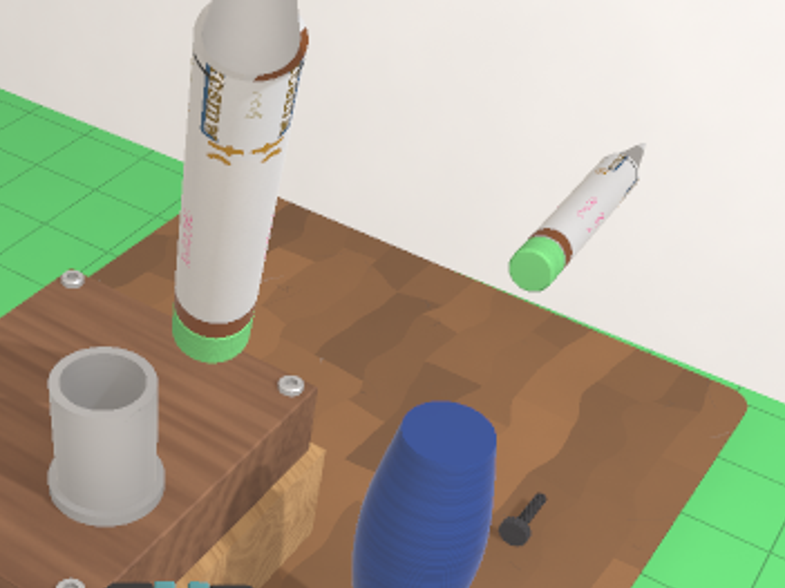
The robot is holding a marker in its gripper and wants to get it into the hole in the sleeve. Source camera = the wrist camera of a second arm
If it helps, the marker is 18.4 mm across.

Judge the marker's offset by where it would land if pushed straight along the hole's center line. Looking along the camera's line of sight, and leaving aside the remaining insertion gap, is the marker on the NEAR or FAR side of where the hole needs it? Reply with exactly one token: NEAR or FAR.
FAR
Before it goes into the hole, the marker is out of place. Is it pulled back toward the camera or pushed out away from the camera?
Pushed out
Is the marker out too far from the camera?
Yes
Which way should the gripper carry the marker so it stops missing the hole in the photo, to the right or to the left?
It should carry it to the left.
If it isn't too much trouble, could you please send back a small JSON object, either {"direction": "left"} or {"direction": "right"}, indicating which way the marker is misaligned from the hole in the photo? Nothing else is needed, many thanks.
{"direction": "right"}
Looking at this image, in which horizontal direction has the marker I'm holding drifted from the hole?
To the right.
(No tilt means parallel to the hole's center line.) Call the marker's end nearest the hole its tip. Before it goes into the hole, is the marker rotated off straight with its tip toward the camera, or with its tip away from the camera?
It's rotated with its tip away from the camera.
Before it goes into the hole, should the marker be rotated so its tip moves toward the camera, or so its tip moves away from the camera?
It should be rotated so its tip moves toward the camera.
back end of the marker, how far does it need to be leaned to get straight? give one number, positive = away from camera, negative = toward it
+22°
